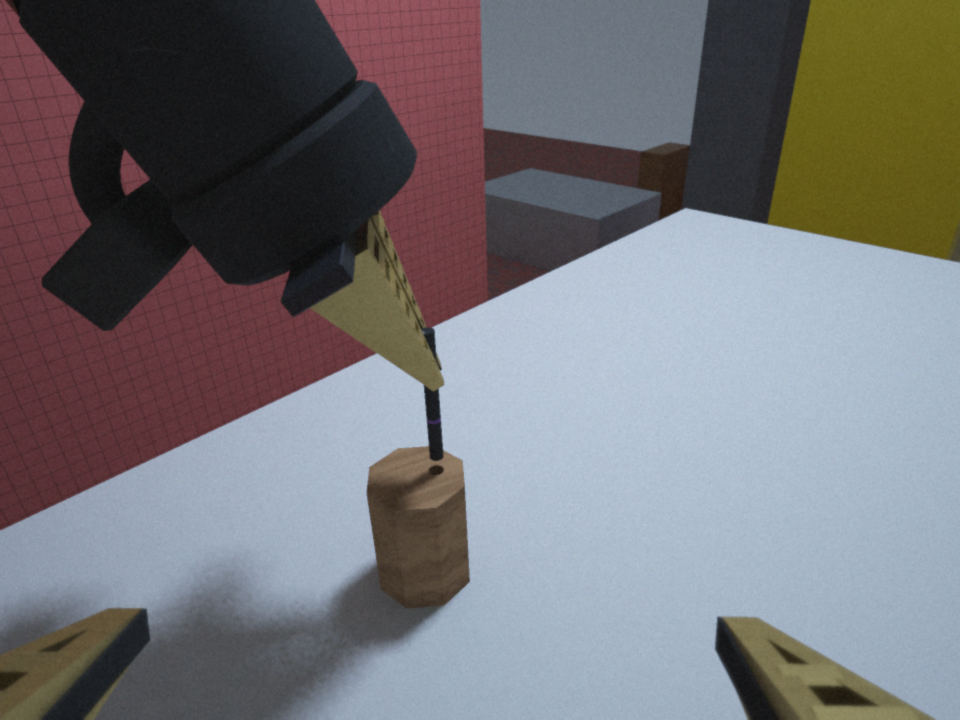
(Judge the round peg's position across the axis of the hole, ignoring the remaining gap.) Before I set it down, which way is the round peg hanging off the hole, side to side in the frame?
Right
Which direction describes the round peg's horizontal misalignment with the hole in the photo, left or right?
Right
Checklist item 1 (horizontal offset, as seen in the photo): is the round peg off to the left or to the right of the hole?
Right
